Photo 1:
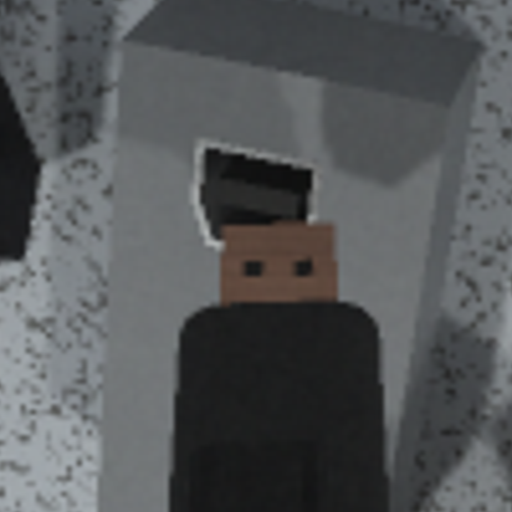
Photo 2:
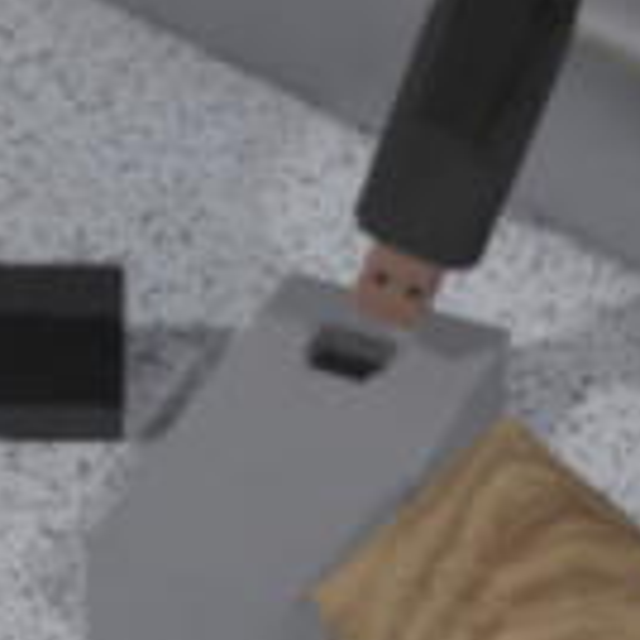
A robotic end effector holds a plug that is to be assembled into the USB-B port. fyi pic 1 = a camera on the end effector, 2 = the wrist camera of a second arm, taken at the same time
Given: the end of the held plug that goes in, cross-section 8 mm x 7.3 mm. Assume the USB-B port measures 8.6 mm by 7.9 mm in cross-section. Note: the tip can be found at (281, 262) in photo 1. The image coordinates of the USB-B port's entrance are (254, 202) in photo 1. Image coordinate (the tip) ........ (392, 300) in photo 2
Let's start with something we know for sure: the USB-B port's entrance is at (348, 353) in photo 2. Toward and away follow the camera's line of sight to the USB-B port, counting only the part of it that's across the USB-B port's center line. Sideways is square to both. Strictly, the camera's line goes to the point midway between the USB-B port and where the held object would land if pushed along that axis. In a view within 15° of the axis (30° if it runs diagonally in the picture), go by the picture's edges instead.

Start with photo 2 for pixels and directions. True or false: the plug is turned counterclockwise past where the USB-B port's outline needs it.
True
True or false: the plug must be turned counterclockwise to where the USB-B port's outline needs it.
False
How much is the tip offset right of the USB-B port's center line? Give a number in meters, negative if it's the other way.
0.0042
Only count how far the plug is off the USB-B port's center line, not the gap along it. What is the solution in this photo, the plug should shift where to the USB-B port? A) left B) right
A
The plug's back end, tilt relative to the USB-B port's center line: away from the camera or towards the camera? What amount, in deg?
towards, 11°
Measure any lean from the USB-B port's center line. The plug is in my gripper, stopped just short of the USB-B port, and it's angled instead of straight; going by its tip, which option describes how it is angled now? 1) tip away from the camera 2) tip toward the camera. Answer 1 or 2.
1
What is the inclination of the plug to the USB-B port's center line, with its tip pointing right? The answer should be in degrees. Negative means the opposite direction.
-13
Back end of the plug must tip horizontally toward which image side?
Left
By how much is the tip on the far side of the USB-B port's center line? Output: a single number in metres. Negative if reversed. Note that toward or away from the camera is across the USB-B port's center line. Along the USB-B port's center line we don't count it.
-0.0015
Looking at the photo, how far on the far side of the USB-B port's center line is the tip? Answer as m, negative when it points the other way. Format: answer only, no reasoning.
-0.0015
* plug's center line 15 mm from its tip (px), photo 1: (281, 394)
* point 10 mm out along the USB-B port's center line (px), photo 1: (214, 263)
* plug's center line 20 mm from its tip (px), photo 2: (446, 162)
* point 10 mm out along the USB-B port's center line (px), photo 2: (352, 273)
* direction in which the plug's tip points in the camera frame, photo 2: [-0.20, 0.75, 0.63]
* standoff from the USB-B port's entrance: 0.0080 m
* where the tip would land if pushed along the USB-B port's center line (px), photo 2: (388, 364)
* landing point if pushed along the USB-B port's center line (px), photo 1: (310, 214)
